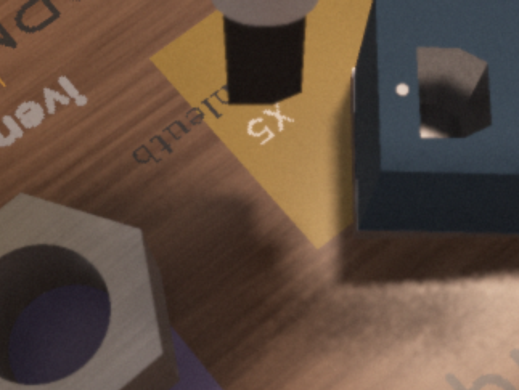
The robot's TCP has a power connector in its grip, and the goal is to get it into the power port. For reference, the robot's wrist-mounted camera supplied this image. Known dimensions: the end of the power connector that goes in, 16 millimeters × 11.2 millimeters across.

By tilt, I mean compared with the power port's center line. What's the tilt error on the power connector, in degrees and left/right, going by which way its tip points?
5° right

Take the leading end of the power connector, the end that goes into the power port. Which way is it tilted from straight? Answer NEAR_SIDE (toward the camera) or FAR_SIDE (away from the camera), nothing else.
NEAR_SIDE

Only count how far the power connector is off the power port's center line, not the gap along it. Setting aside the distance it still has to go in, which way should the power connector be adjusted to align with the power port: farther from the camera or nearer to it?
Farther
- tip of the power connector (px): [265, 65]
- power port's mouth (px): [454, 92]
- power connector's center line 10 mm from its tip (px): [265, 13]
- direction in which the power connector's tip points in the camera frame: [0.00, 0.38, 0.92]

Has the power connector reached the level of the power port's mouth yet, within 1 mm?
no
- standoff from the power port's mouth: 6.6 mm
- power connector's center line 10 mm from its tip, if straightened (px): [268, 23]
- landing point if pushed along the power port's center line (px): [263, 90]
